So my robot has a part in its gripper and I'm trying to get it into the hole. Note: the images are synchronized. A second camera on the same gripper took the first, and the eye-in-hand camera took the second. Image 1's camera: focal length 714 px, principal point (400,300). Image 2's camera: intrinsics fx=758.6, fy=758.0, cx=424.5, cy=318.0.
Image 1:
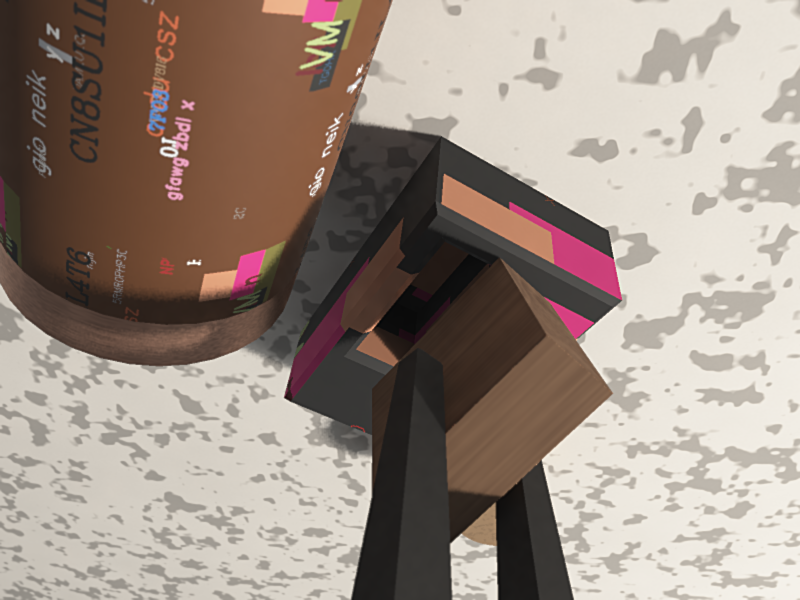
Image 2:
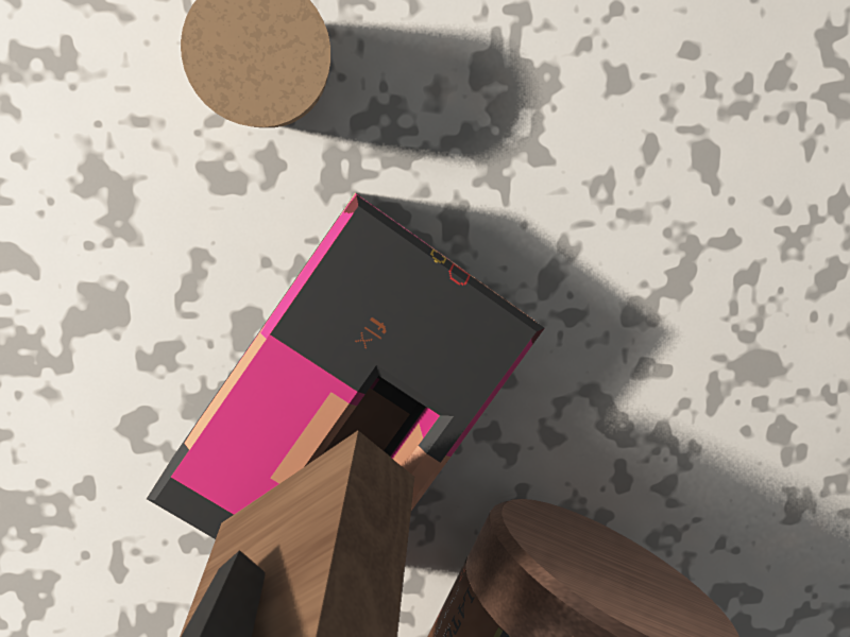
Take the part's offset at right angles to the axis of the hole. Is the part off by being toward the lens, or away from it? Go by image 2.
Away from the lens, 2 mm.
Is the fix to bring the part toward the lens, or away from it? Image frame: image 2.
Toward the lens, 2 mm.
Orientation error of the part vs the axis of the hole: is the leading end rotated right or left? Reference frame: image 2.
Right
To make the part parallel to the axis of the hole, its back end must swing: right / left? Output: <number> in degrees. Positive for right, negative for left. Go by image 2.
+7.5
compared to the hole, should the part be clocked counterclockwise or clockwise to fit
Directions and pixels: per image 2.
counterclockwise
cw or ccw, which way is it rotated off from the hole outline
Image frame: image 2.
cw
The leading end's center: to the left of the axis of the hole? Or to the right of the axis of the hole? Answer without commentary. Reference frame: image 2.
Left
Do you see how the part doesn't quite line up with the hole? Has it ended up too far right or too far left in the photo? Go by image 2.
It's ended up too far left.
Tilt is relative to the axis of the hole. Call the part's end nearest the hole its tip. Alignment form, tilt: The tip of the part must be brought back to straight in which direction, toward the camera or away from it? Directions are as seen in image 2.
The tip must be brought back 24.2° away from the camera.
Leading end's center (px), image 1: (459,346)
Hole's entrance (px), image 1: (426,320)
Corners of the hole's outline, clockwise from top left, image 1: (444,247), (507,279), (410,380), (354,355)
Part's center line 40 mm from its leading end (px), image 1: (487,441)
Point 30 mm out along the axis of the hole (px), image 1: (416,426)
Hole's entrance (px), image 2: (354,475)
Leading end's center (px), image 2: (314,500)
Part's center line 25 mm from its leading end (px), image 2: (287,609)
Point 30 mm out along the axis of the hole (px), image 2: (355,541)
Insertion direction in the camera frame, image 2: [-0.10, -0.18, 0.98]
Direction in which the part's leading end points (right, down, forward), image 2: [0.07, -0.56, 0.83]
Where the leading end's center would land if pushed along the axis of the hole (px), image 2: (316,482)
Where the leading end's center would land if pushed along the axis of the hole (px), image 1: (460,316)
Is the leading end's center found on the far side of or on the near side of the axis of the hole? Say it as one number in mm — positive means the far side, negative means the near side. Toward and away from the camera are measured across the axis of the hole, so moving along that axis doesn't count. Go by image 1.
-2
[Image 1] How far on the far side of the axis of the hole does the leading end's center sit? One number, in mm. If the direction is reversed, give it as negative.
-2
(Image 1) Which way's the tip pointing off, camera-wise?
Away from the camera.
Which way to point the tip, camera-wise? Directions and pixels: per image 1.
Toward the camera.
